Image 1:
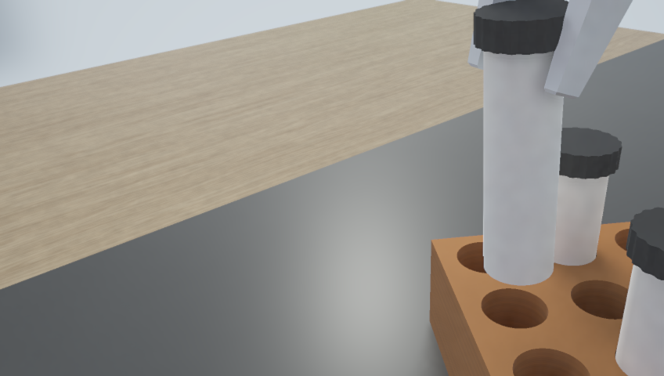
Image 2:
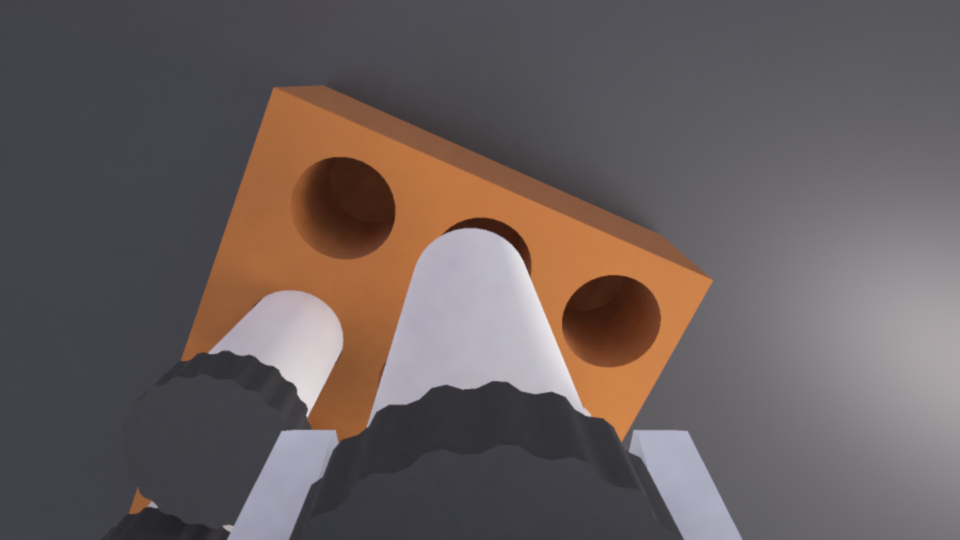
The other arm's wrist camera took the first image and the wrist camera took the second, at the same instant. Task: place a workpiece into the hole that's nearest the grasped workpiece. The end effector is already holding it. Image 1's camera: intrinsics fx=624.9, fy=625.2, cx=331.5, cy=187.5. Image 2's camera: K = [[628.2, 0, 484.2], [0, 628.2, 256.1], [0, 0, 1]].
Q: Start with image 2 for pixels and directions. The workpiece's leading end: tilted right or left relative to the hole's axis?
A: Left
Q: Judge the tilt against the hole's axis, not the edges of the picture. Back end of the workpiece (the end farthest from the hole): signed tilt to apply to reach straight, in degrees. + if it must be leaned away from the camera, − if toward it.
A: 2.8°
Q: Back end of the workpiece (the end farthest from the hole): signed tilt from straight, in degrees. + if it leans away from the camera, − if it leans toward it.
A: -2.8°
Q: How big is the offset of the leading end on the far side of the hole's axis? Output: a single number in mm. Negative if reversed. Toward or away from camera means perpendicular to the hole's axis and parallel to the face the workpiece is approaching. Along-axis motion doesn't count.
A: -2.9
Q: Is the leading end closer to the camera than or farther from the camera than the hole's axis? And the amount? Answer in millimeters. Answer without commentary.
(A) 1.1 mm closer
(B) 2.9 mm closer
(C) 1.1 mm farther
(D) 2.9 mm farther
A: B
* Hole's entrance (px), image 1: (514, 307)
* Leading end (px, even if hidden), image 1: (517, 267)
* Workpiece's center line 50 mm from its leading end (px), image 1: (521, 162)
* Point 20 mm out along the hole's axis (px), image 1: (517, 270)
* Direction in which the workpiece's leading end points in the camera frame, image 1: [0.11, 0.89, 0.45]
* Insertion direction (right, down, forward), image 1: [0.05, 0.89, 0.45]
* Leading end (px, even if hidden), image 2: (470, 284)
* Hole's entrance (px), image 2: (480, 267)
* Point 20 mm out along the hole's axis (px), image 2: (480, 289)
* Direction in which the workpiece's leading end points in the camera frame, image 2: [-0.04, -0.22, 0.97]
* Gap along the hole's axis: 24.4 mm
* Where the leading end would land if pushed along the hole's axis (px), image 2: (471, 257)
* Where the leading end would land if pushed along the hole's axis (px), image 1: (513, 312)
